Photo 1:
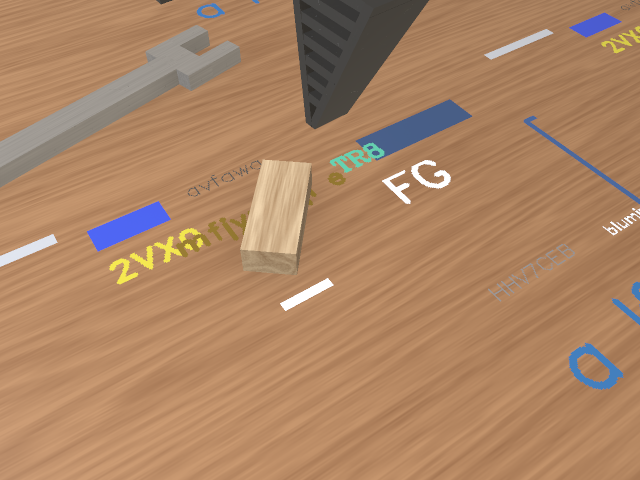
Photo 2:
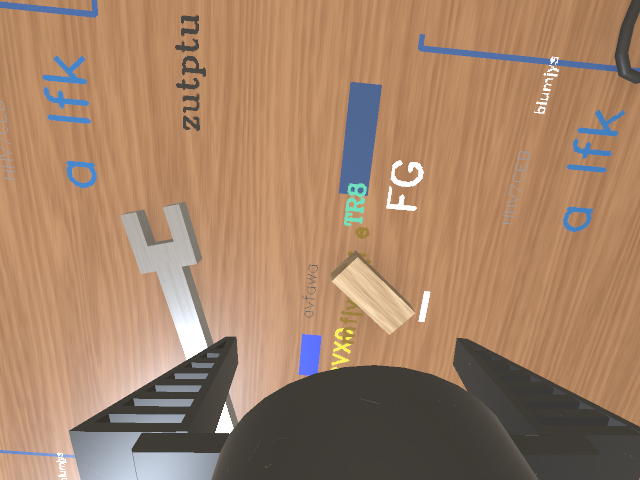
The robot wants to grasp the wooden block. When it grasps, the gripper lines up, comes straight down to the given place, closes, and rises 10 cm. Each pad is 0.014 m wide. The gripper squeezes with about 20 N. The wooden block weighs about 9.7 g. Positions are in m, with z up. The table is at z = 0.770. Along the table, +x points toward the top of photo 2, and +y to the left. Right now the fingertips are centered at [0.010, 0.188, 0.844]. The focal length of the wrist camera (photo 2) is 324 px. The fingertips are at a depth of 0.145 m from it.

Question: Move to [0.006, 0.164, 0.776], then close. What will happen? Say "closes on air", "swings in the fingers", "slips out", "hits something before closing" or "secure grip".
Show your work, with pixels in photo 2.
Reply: Open fingertips: [301, 293] and [449, 294]
Their height above the table: 0.006 m
Way in: clear.
The fingers overlap it by 0.007 m from their tips.
Width at the pads: 0.039 m
Once gripped, the pads press on it head-on.
Weight: about 9.7 g
Center of mass: [372, 292], 0.001 m horizontally from the middle of where it's gripped
The pads can hold that.
Answer: secure grip

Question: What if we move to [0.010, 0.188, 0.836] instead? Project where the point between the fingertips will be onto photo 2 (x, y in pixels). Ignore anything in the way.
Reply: [344, 340]

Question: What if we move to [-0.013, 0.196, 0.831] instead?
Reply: [327, 374]

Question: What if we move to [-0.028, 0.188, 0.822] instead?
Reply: [341, 387]

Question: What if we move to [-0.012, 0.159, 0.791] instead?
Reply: [385, 330]

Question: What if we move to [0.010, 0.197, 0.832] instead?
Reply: [326, 335]

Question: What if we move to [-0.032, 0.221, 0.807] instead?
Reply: [284, 374]

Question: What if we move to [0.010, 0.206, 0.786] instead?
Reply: [309, 294]
